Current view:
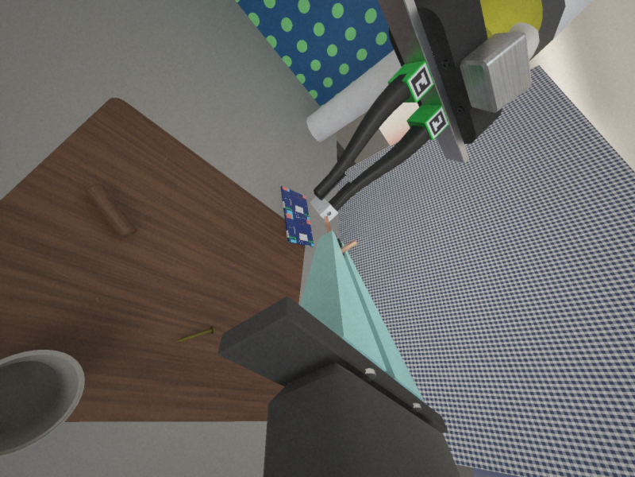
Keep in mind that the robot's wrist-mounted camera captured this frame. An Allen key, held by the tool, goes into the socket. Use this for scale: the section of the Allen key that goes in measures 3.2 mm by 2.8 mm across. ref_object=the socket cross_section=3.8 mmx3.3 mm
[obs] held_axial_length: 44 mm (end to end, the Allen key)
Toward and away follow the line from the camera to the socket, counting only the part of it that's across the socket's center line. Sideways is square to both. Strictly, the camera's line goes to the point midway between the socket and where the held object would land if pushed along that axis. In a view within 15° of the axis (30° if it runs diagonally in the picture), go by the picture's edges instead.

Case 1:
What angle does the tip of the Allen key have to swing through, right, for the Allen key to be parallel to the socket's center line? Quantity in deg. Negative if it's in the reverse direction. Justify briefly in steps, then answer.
Tip at (326, 217)
10 mm back along its center line: (327, 224)
If it were straight, that would be at (331, 223)
The difference has a component of 3.4 px left
At about 1.46 px/mm, that's 3.4 / 1.46 = 2.3 mm
Its tail end leans asin(2.3 / 10) = 13° that way, so its tip points right
Answer: -13
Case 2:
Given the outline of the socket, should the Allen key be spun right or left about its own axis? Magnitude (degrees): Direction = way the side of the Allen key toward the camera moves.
Unclear from this view: somewhere between 55 degrees left and 8 degrees right. A closer look or another angle would help.
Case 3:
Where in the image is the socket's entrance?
(329, 214)
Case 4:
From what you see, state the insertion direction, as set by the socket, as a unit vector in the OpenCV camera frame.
[-0.32, -0.50, 0.80]
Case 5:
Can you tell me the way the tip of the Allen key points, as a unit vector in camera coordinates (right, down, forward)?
[-0.08, -0.58, 0.81]
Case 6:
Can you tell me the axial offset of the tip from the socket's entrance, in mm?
0.4 mm
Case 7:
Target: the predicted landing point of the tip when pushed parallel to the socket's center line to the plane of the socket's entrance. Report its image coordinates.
(325, 217)
